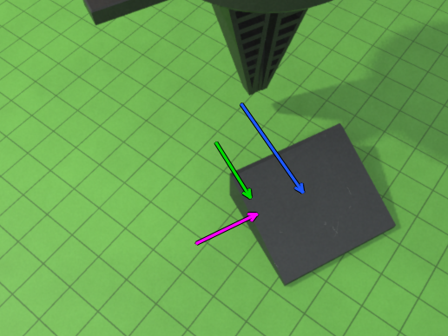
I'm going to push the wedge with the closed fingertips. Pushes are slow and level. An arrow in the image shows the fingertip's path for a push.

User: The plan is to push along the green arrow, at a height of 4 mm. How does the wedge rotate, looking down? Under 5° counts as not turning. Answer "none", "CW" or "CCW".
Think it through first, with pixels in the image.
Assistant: The push goes from (216, 143) to (250, 197).
In the image, it goes mostly down.
The center of mass is at (304, 193).
The push's line passes left of the center of mass.
Pushing down, left of the center of mass, turns it counterclockwise.
Answer: CCW
